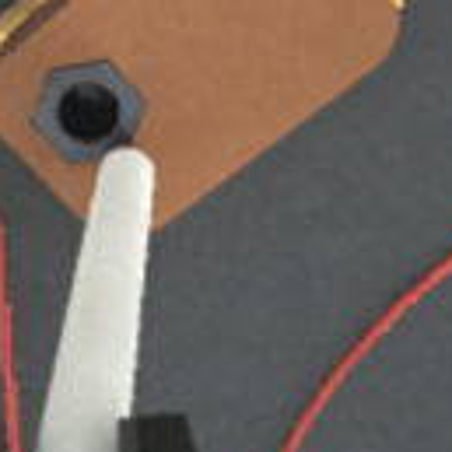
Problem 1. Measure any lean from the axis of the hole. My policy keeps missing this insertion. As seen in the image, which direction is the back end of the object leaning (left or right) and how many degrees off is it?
Left, 4 degrees
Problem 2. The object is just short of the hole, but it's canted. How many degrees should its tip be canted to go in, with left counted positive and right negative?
+4°
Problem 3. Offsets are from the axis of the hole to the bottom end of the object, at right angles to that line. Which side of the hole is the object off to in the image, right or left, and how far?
Right, 8.2 mm
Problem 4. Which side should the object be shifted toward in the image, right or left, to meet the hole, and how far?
Left, 8.2 mm
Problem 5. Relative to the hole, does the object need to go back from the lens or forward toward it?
Forward toward the lens, 9.7 mm.
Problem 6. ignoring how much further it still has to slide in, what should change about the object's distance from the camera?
make it closer
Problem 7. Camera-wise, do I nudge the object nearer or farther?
nearer
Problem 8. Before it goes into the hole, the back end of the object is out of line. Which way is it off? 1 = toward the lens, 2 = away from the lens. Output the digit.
1
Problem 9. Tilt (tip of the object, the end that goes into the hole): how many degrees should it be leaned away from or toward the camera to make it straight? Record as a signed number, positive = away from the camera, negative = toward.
-2°
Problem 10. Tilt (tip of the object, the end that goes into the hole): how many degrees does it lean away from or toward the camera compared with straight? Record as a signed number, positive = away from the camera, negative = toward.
2°
